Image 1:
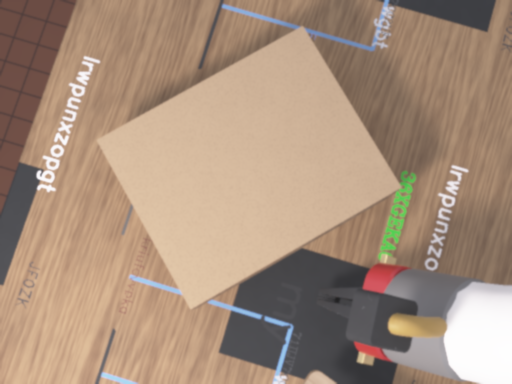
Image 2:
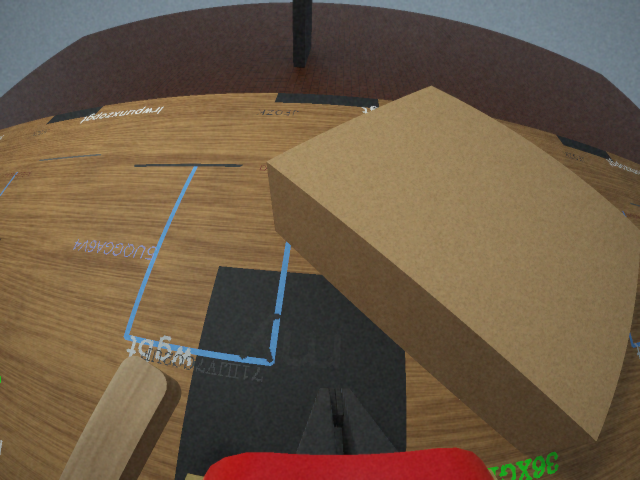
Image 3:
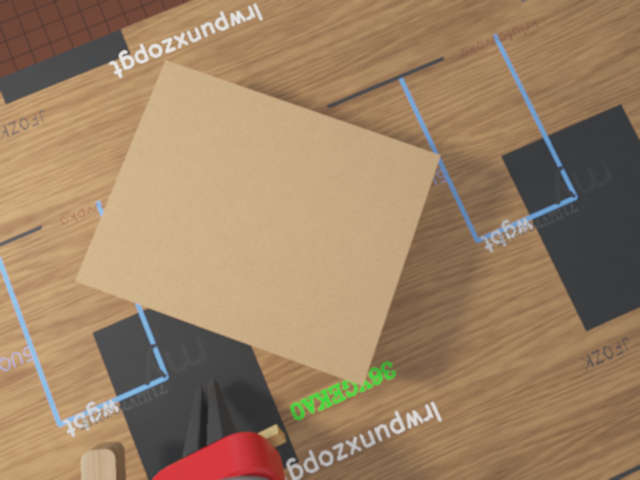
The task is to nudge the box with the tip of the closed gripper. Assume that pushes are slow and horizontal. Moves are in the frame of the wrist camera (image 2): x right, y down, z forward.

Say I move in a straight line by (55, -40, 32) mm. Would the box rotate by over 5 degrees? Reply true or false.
false

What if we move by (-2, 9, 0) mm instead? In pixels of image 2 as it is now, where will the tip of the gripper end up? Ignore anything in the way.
(330, 411)
